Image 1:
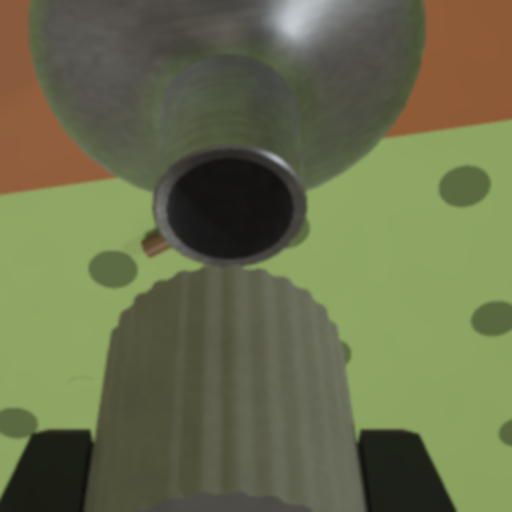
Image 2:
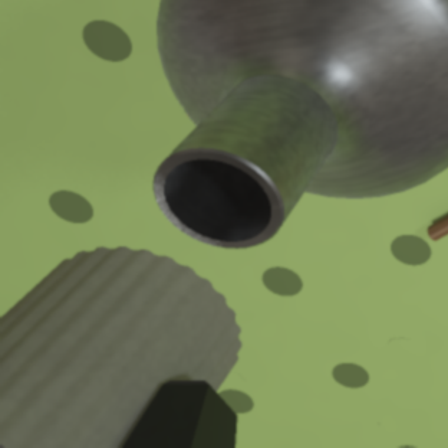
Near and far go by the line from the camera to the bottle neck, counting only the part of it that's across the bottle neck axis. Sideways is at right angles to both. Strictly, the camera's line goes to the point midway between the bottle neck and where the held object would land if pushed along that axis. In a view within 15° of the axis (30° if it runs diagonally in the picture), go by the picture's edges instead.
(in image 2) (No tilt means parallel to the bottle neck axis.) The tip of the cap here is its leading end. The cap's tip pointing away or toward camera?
away
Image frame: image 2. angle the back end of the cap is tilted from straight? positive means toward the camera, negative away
+2°
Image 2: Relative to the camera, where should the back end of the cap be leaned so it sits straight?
Away from the camera
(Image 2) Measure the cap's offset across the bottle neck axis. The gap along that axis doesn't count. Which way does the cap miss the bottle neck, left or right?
right
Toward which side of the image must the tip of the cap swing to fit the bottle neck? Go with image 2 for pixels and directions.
Left
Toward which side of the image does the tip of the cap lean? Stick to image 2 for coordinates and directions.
Right
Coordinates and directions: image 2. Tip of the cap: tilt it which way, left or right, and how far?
3° to the left
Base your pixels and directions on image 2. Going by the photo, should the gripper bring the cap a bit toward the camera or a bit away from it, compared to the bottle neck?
A bit toward the camera, 2.9 mm.
